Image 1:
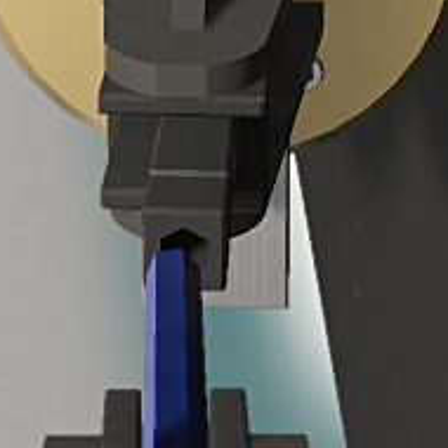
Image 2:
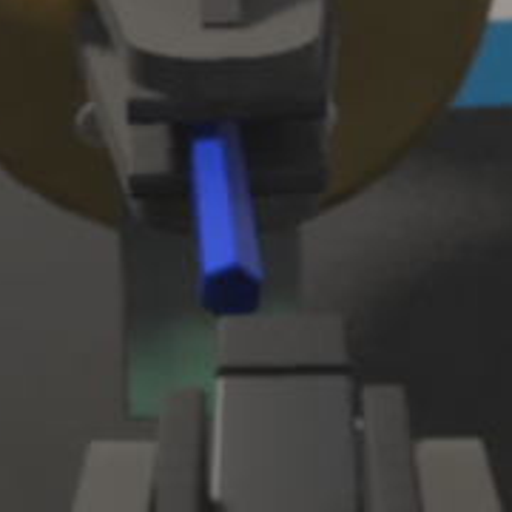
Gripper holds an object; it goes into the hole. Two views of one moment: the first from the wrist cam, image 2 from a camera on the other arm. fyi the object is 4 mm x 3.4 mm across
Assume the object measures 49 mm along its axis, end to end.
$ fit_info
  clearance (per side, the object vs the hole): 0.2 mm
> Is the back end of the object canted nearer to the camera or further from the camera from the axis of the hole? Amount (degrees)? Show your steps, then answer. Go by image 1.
If it were straight, the object would be seen about 30° from end-on
It's seen about 26° from end-on
Its back end leans 30 - 26 = 4° nearer to the camera, so its tip points further from the camera
Answer: 4 deg nearer

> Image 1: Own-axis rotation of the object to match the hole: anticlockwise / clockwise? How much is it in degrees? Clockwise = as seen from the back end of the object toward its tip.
21 deg anticlockwise

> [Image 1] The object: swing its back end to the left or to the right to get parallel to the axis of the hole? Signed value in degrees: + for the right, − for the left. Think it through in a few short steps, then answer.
Tip at (173, 270)
20 mm back along its center line: (175, 421)
If it were straight, that would be at (149, 441)
The difference has a component of 23.1 px to the right
At about 16.64 px/mm, that's 23.1 / 16.64 = 1.4 mm
Its back end leans asin(1.4 / 20) = 4° that way, so its tip points to the left
Answer: -4

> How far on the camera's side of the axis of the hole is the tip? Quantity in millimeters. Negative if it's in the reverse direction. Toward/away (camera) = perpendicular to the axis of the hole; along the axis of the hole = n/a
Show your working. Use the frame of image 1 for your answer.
Image 1: tip at (173, 270), hole at (184, 252)
Image 2: tip at (231, 293), hole at (283, 365)
Let g be the gap along the axis, d the offset away from image 1's camera, and s the offset to the right in image 1
s ≈ -0.6 mm
In image 1 it looks 1.4 mm out along the axis: 0.5 g + 0.87 d = 1.4
In image 2 it looks -3.0 mm across the axis (right is positive): 0.99 d + 0.13 s = -3.0
Solving: g = 7.9 mm, d = -3.0 mm
Answer: +3.0
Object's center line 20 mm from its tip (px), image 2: (218, 179)
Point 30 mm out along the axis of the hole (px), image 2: (279, 148)
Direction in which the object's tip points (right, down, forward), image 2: [0.05, 0.16, -0.99]
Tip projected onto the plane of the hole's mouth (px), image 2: (228, 362)
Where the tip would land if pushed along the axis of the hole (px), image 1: (181, 217)
